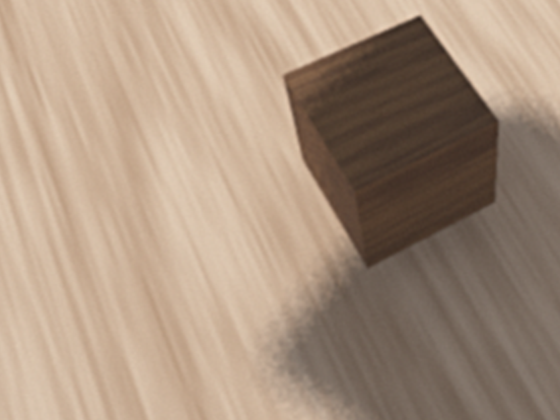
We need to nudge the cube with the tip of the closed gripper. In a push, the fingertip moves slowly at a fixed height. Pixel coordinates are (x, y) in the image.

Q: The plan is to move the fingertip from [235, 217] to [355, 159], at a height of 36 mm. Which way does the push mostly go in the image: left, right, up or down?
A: right

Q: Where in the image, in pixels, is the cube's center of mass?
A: [393, 141]

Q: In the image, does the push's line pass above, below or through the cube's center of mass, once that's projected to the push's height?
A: Below it

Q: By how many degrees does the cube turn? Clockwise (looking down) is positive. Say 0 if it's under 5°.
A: -18
